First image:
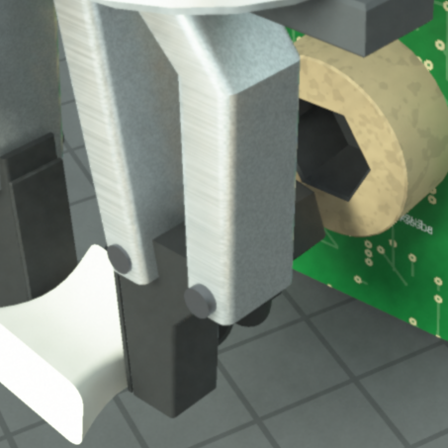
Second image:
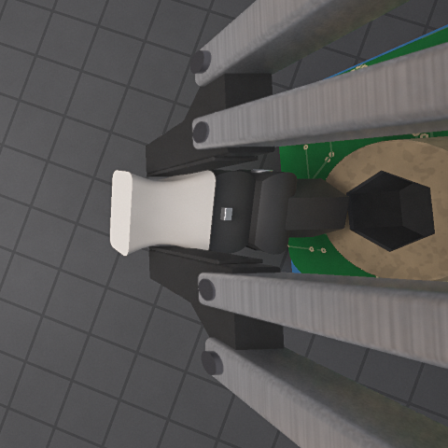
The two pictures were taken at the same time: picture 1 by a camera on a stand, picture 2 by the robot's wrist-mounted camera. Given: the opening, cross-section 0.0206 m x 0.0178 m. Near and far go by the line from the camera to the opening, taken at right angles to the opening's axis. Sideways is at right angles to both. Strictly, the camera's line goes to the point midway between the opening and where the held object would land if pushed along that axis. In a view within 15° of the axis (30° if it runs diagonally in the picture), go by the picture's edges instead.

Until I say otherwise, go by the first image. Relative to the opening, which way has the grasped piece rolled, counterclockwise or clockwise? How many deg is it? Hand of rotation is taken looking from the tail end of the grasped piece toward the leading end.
11 degrees clockwise
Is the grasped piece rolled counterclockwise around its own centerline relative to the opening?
No
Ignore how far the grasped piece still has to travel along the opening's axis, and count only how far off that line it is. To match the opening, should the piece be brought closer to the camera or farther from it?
Closer
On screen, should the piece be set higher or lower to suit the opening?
higher
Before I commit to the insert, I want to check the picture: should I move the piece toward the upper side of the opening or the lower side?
Move it toward the upper side in the picture.
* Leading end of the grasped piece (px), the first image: (291, 210)
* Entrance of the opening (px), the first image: (322, 150)
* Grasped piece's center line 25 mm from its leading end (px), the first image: (193, 272)
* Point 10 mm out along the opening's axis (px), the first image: (287, 177)
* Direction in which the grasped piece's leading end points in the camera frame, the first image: [0.61, -0.46, 0.64]
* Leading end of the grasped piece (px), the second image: (319, 208)
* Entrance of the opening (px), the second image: (385, 210)
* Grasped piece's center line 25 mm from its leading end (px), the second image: (237, 209)
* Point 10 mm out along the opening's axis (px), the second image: (345, 213)
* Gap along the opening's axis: 8.2 mm
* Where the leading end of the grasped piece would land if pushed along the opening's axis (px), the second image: (348, 206)
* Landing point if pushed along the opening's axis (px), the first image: (319, 188)
